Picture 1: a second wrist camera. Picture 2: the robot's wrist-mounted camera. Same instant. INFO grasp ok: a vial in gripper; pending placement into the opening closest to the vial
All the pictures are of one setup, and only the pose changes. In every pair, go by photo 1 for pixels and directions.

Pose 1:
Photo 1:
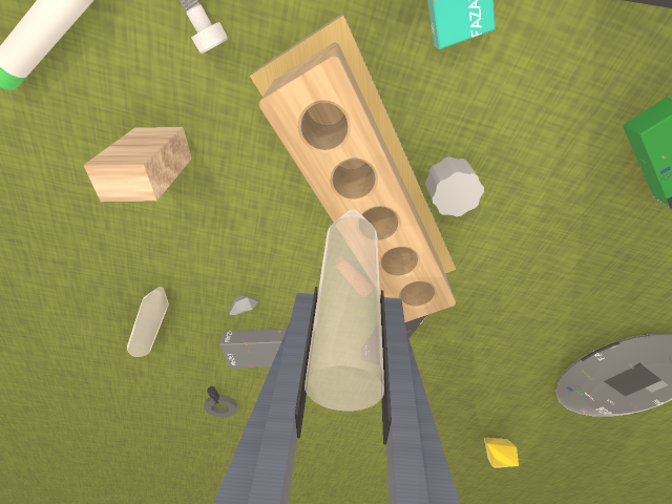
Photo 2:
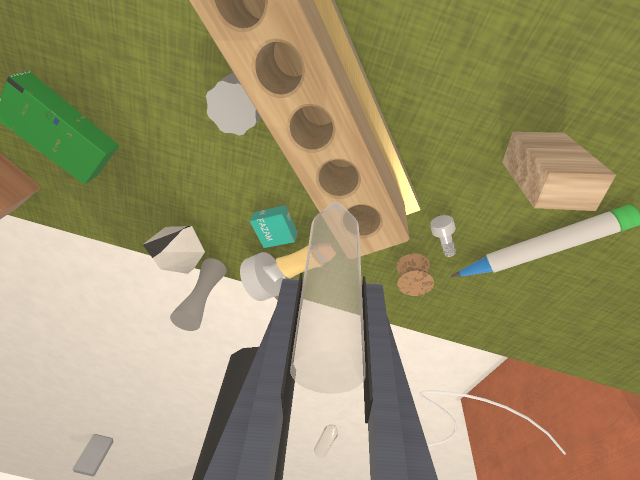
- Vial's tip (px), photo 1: (353, 214)
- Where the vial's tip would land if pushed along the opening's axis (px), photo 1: (351, 183)
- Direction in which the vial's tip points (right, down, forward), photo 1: [0.07, -0.61, 0.79]

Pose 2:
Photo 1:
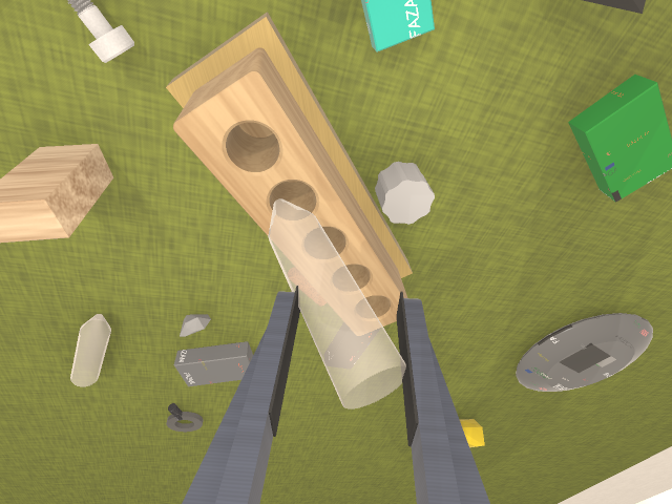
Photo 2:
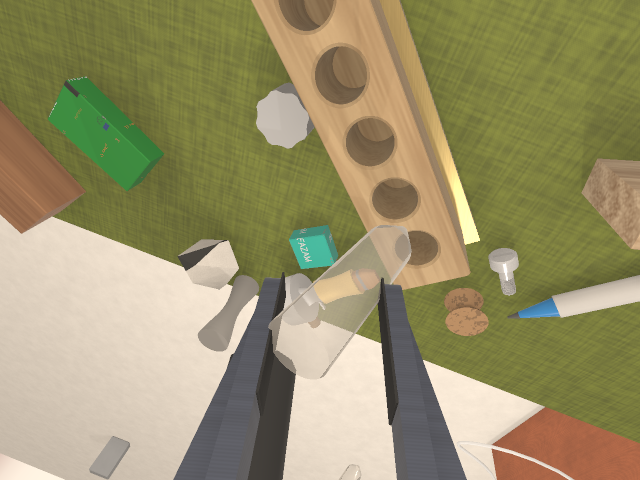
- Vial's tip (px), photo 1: (279, 203)
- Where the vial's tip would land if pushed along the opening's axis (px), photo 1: (279, 187)
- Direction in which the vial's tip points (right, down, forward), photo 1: [-0.40, -0.67, 0.62]

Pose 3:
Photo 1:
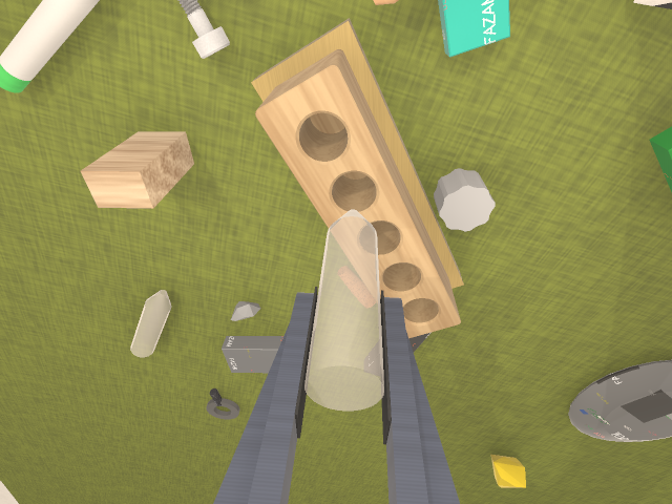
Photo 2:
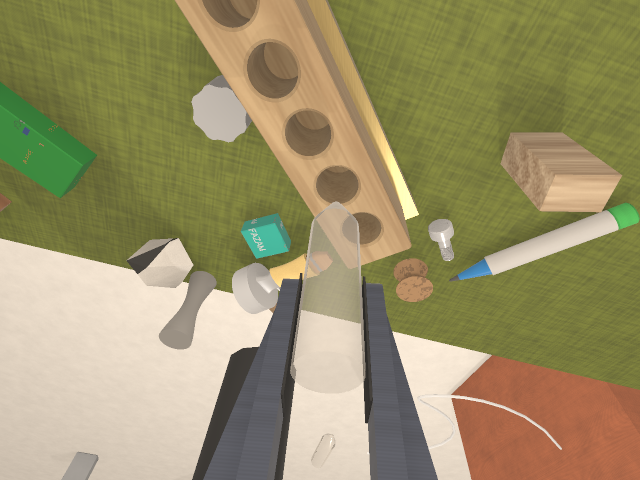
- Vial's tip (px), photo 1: (353, 214)
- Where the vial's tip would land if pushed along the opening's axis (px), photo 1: (354, 194)
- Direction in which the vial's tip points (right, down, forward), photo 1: [0.07, -0.61, 0.79]

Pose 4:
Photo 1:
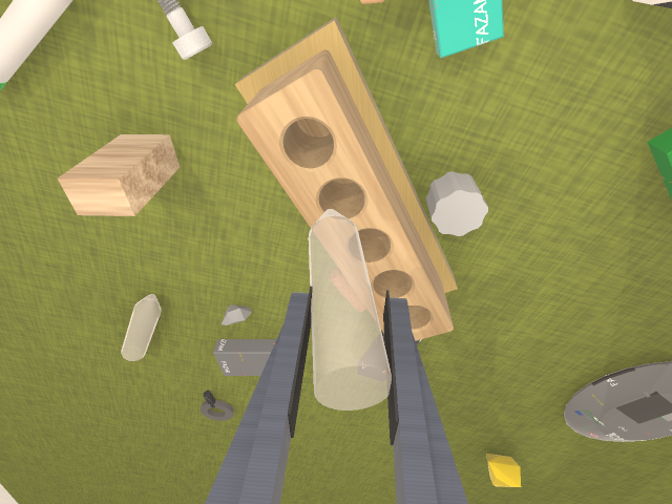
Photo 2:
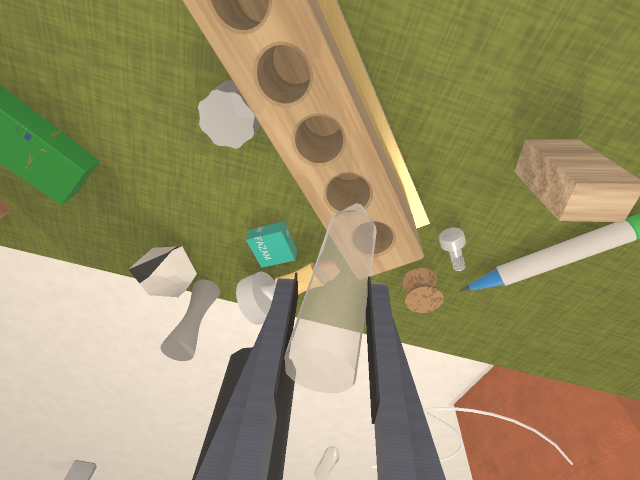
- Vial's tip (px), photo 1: (330, 213)
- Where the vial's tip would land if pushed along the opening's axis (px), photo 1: (332, 200)
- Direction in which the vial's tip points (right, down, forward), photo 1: [-0.08, -0.61, 0.79]
